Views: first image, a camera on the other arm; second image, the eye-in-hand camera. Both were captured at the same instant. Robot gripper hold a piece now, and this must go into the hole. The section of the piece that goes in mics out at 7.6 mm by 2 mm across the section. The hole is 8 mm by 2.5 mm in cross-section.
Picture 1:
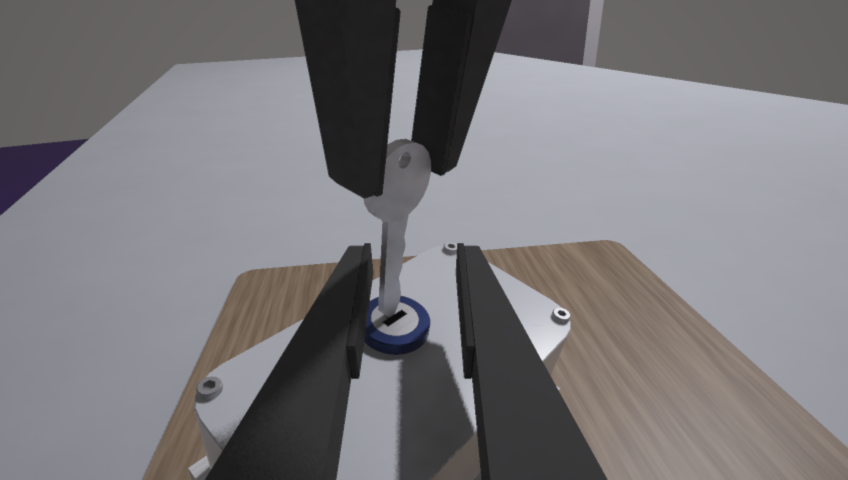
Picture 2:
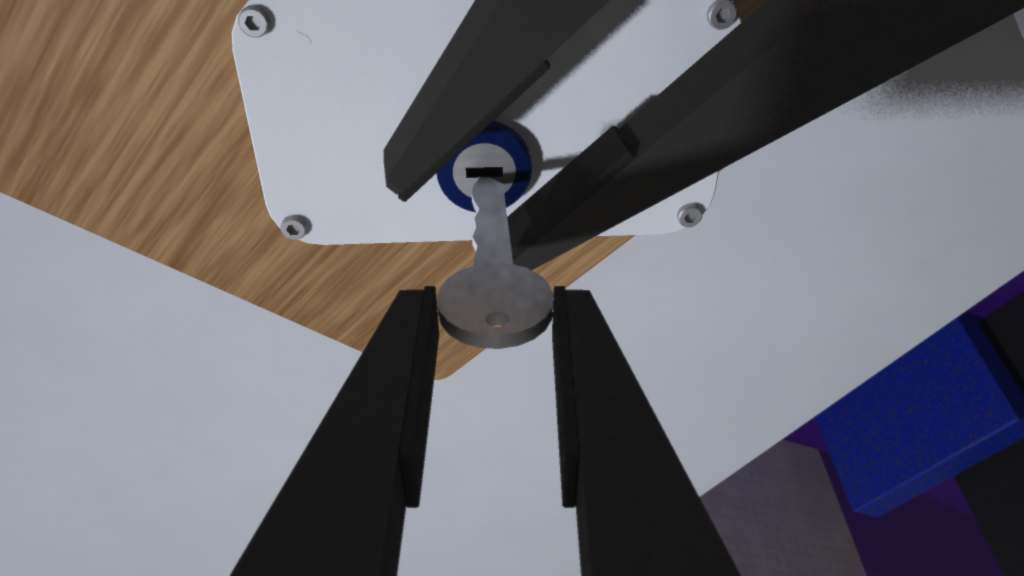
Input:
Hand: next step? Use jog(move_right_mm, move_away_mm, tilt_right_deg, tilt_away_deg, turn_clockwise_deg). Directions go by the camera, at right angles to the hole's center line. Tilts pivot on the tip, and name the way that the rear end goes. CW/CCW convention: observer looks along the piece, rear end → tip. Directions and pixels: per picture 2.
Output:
jog(0.1, -2.2, 0, -2, 0)
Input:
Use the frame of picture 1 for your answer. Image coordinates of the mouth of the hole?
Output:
[394, 318]
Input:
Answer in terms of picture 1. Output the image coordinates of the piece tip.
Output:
[389, 313]
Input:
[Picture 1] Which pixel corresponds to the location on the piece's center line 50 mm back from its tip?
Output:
[400, 151]
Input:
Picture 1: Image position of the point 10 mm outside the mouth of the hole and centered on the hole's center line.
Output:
[398, 291]
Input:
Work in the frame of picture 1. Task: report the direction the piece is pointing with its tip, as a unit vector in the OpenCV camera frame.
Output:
[-0.09, 0.82, 0.56]
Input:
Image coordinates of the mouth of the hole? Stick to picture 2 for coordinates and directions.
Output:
[484, 172]
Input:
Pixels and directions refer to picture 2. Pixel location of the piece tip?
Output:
[484, 181]
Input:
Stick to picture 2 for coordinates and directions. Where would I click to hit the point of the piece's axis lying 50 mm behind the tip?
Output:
[498, 332]
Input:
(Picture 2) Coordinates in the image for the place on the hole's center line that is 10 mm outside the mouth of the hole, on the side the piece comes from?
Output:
[485, 194]
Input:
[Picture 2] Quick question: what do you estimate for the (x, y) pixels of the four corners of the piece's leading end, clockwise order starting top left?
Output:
[479, 177], [489, 177], [490, 185], [479, 185]
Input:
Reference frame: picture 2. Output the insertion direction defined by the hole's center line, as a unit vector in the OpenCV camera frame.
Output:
[-0.06, -0.58, 0.81]
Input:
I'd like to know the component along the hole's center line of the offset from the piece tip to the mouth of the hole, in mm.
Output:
0 mm
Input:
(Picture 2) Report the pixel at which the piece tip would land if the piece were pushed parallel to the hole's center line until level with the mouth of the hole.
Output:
[484, 181]
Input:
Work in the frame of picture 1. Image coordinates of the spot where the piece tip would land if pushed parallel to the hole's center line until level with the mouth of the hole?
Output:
[389, 314]
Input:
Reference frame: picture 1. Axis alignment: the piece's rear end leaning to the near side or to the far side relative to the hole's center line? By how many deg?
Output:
Far side, 1°
